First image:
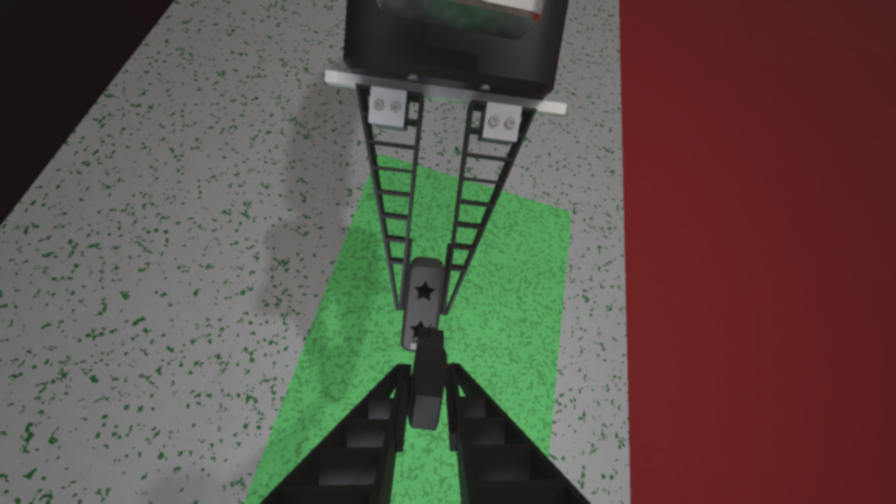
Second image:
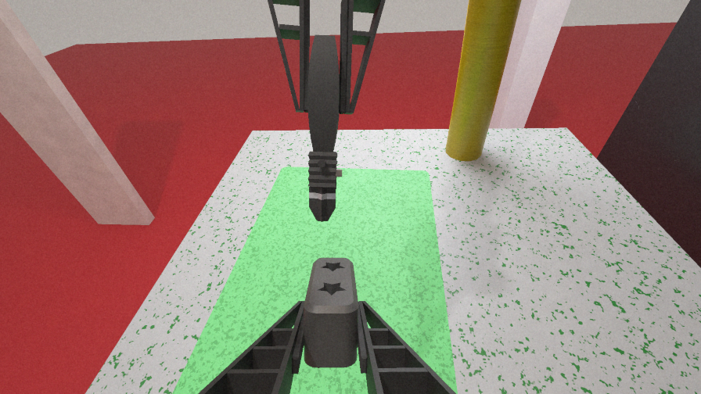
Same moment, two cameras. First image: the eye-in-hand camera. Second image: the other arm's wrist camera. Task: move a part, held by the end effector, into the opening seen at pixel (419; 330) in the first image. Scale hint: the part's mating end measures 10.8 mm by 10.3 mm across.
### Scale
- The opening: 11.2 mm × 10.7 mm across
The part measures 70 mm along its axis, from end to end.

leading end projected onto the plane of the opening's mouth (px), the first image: [430, 315]
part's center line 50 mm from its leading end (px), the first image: [427, 380]

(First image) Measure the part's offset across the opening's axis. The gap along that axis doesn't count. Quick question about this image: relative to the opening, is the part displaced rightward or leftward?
It's displaced rightward.

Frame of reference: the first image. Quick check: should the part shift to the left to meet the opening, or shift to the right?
It should shift to the left.
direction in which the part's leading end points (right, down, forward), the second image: [-0.03, 0.99, 0.16]
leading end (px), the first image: [429, 330]

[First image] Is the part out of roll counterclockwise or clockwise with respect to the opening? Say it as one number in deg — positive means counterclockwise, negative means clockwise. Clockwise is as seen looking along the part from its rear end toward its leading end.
-2
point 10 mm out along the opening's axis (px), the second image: [333, 245]
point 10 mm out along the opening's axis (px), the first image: [419, 337]
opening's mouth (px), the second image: [332, 266]
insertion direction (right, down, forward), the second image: [-0.02, 0.99, 0.16]

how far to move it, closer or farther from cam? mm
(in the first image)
farther, 8.7 mm

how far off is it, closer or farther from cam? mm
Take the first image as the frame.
closer, 8.7 mm

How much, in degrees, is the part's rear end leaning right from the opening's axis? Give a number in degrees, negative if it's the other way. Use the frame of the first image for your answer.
-1
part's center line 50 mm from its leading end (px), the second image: [324, 95]
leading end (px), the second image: [322, 220]
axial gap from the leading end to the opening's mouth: 23.6 mm
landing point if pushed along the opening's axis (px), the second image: [321, 274]

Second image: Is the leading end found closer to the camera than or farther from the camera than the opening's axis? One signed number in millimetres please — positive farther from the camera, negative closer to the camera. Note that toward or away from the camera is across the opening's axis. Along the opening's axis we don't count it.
-8.9
